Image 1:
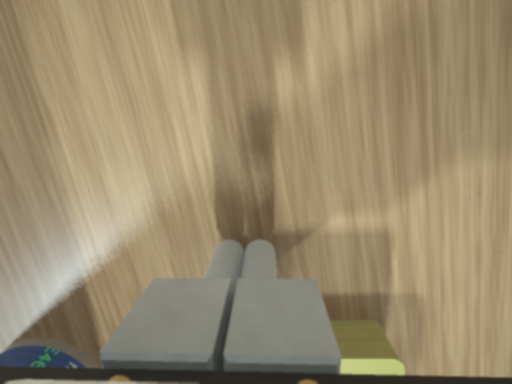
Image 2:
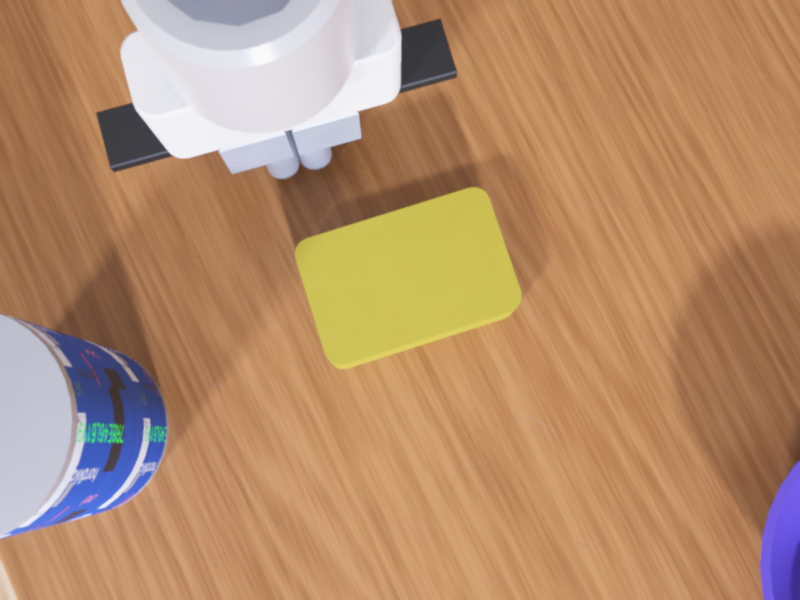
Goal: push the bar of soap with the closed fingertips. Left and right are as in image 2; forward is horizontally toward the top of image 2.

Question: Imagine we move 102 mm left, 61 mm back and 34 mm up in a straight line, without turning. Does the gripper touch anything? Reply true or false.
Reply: false
